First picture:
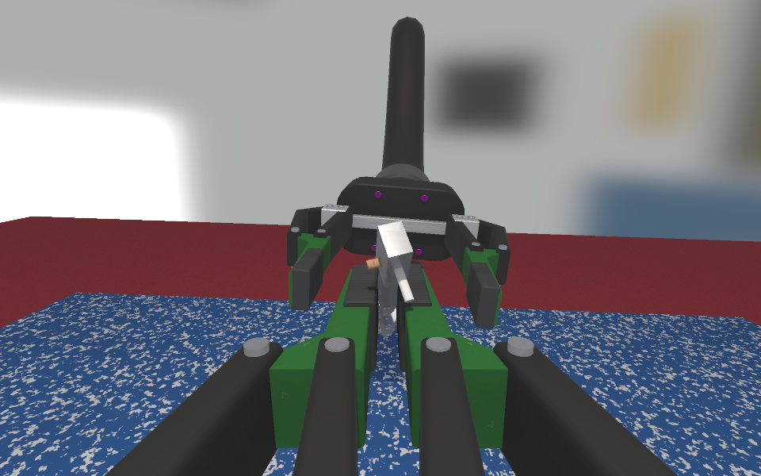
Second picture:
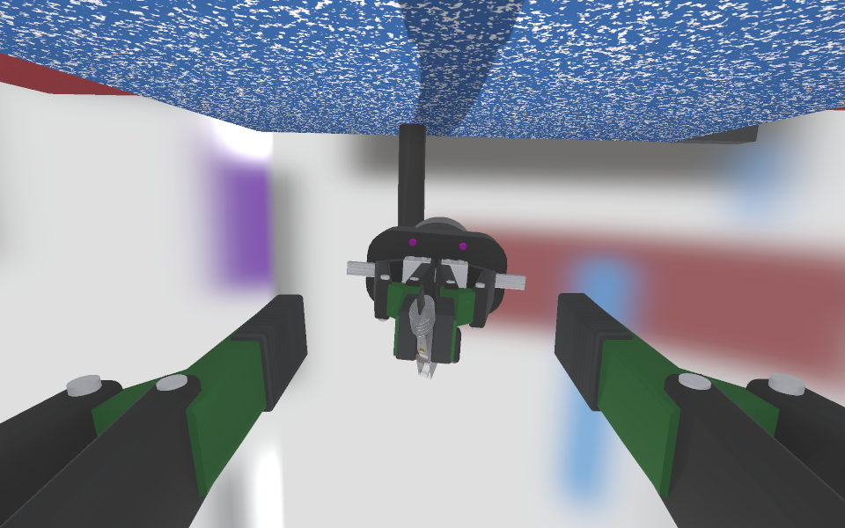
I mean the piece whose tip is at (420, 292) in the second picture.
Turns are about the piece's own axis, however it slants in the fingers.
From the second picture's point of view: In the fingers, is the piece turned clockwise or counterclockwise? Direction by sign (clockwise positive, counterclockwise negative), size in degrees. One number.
+17

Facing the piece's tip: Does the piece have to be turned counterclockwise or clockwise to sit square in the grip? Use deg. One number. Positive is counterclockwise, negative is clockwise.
+17

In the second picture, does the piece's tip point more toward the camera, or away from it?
toward
